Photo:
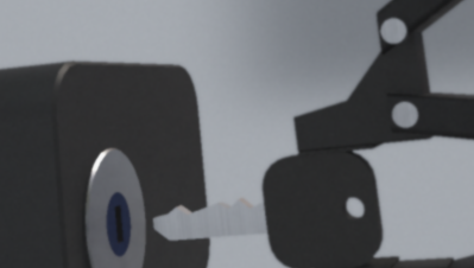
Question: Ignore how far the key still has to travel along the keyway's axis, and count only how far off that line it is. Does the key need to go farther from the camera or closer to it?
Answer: Farther from the camera, by 3.1 mm.
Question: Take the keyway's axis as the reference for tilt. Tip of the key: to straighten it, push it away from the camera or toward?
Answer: Toward
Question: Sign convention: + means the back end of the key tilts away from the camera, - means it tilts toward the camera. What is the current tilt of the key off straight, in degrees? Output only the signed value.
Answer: -2.4
